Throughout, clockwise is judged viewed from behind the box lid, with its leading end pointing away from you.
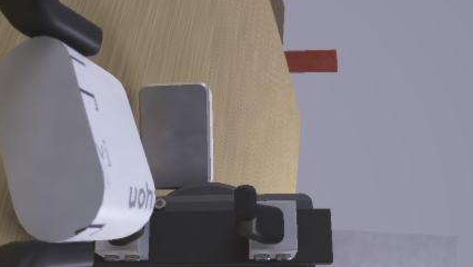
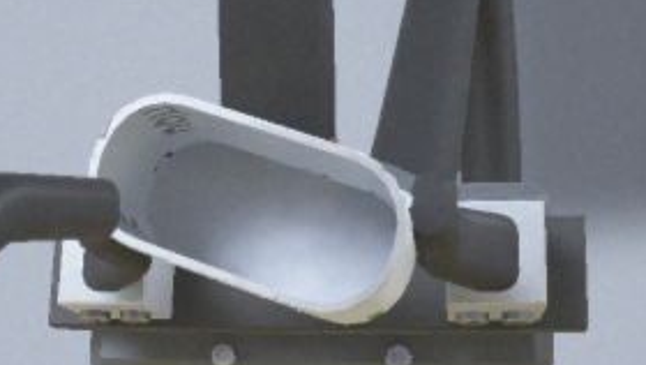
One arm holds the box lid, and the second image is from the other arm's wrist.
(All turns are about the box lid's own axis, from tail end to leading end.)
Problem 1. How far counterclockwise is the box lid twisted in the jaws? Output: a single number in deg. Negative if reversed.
+19.5
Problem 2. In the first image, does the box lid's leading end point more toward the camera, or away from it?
away
